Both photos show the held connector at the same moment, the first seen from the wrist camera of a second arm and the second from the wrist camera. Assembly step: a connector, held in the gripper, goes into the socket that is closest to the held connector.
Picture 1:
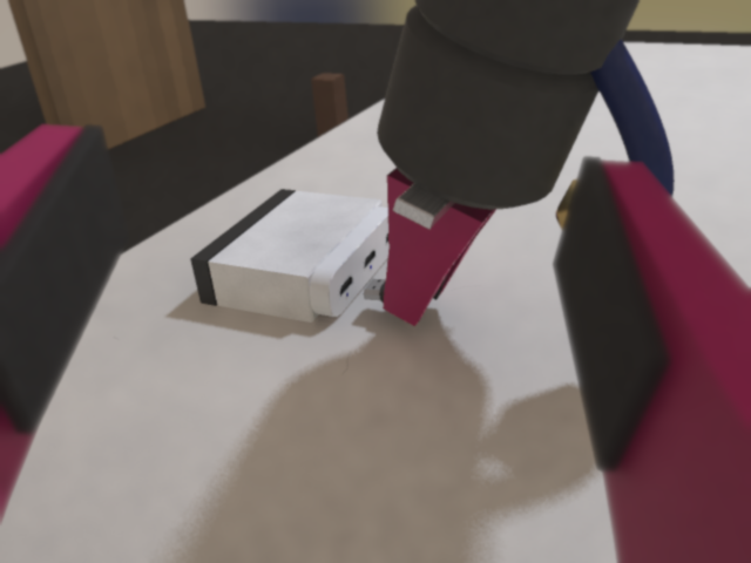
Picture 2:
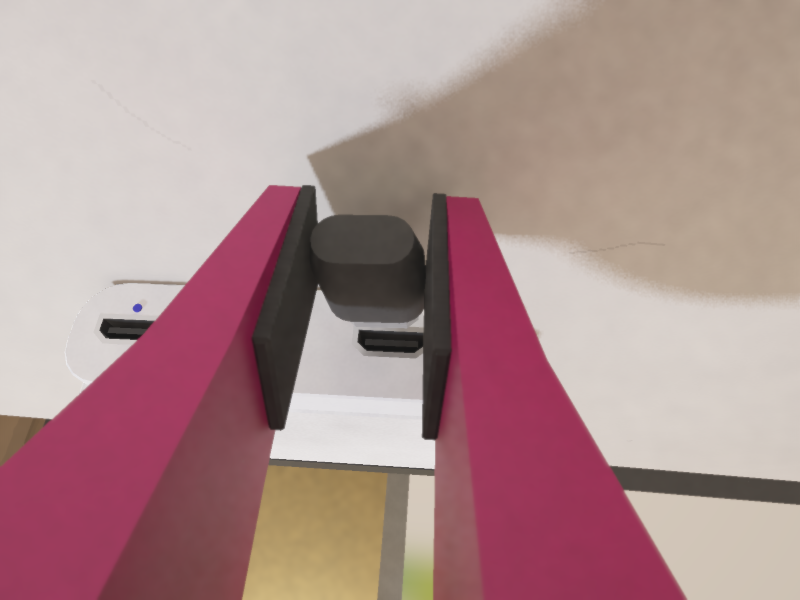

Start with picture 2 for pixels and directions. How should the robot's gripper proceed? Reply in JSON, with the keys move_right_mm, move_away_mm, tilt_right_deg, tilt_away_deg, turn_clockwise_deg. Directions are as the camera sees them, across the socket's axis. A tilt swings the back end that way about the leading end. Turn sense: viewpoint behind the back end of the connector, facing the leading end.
{"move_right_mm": 0.9, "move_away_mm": -0.2, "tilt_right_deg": 1, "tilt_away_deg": 6, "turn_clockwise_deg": 1}
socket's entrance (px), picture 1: (346, 285)
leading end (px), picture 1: (369, 287)
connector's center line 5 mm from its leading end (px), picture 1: (378, 288)
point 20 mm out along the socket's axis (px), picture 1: (384, 291)
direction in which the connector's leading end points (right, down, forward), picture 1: [-0.90, -0.05, 0.43]
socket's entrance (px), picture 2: (391, 341)
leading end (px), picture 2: (382, 316)
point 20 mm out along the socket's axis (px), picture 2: (383, 296)
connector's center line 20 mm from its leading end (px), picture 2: (370, 273)
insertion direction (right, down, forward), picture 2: [0.06, 0.46, 0.88]
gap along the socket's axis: 12 mm
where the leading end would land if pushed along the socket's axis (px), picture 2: (387, 341)
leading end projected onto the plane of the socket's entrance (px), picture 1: (346, 284)
